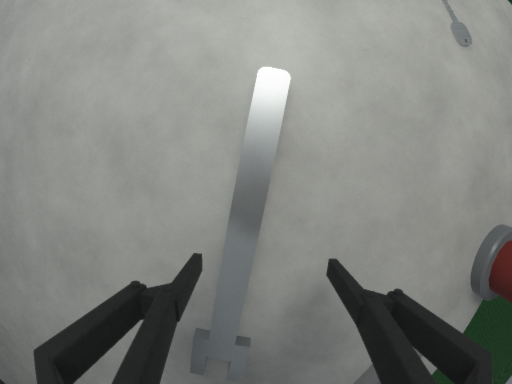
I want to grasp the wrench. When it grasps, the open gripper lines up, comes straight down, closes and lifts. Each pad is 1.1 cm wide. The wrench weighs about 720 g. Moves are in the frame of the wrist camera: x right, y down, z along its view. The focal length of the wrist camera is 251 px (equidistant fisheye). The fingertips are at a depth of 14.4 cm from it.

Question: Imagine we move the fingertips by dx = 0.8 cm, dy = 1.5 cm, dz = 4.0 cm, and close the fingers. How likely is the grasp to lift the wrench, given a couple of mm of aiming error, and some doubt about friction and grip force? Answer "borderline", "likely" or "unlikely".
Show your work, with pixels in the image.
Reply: Open fingertips: (224, 266) and (322, 269)
Their height above the table: 0.6 cm
Way in: a finger hits the wrench at (223, 264).
Answer: unlikely
